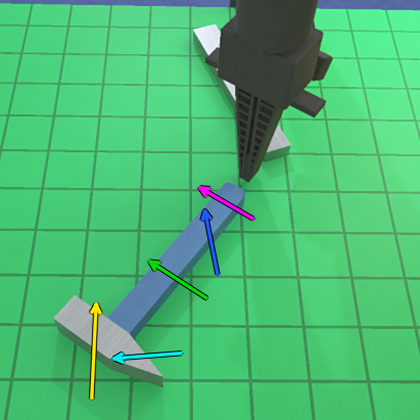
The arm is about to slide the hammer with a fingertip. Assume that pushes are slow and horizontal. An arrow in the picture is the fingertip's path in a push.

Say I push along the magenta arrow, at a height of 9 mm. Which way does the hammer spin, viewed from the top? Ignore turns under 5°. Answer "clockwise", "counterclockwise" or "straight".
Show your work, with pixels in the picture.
The push goes from (252, 218) to (200, 188).
In the picture, it goes mostly left.
The center of mass is at (112, 330).
The push's line passes above the center of mass.
Pushing left, above the center of mass, turns it counterclockwise.
Answer: counterclockwise
